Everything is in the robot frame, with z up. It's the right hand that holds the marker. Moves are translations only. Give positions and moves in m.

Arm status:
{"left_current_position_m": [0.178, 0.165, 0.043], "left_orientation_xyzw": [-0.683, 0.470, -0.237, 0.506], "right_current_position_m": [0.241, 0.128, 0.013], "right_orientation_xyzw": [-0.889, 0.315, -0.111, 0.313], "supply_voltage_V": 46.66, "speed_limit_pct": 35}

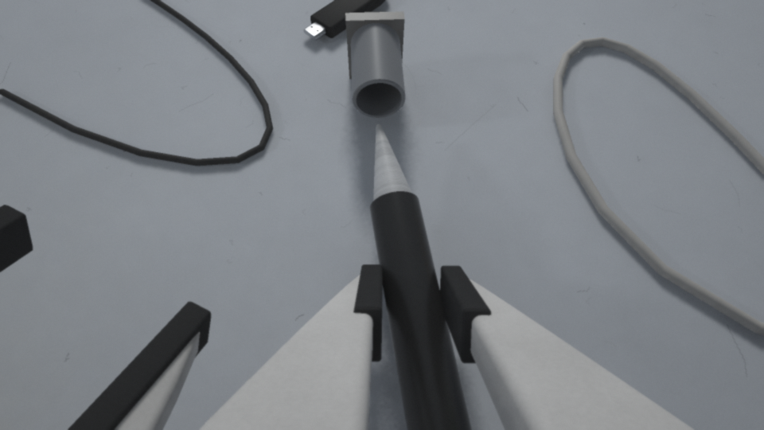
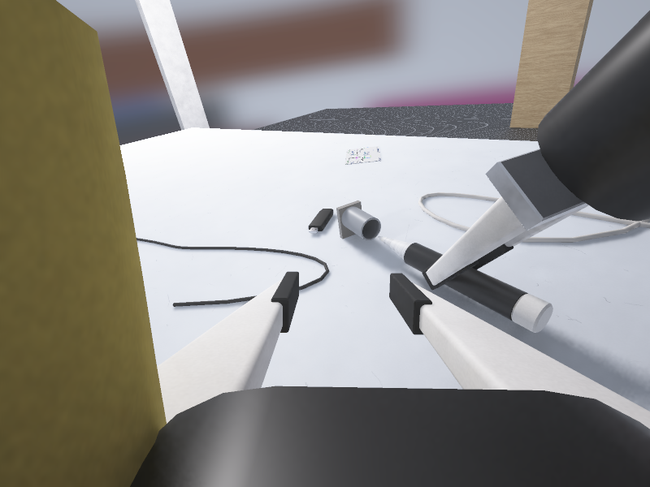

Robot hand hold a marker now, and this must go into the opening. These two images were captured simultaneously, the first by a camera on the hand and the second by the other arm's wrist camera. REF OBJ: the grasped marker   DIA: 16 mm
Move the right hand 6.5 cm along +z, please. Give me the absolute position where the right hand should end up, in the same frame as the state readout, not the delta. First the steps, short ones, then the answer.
Now at [0.241, 0.128, 0.013]
Move by [0.000, 0.000, 0.065]
x: 0.241 + 0.000 = 0.241
y: 0.128 + 0.000 = 0.128
z: 0.013 + 0.065 = 0.078
Answer: [0.241, 0.128, 0.078]
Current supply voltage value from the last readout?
46.66 V
